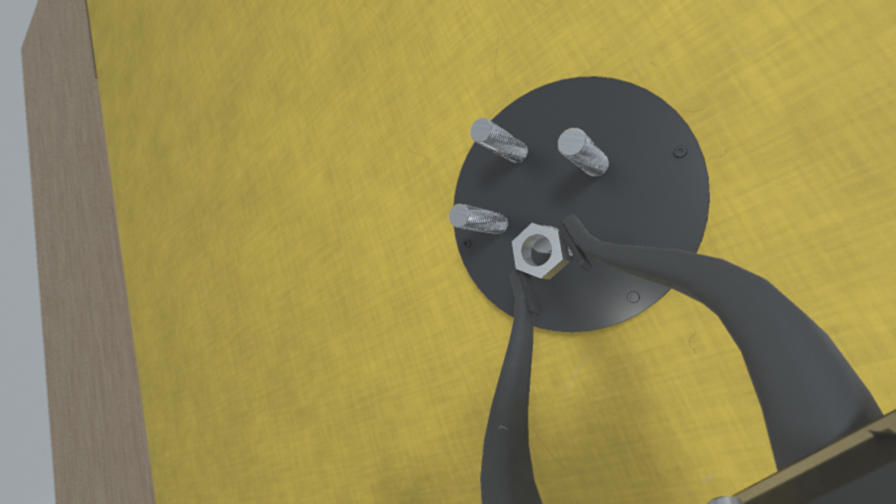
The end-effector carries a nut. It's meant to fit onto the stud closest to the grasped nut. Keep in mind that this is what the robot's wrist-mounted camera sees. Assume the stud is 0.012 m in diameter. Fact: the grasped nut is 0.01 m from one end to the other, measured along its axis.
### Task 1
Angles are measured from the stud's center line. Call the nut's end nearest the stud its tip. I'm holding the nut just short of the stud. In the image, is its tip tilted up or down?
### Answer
Down
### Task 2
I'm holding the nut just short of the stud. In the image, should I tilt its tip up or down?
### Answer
Up
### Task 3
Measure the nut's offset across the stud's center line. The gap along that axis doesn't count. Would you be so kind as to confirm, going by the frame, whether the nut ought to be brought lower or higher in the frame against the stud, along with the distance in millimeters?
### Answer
Higher, 5.5 mm
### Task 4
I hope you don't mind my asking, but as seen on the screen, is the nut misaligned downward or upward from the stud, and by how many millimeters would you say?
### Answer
Downward, 5.5 mm
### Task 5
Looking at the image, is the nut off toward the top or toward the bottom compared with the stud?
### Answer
It's off toward the bottom of the image.
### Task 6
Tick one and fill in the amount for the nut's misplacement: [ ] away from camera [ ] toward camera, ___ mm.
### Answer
Toward camera, 3.2 mm
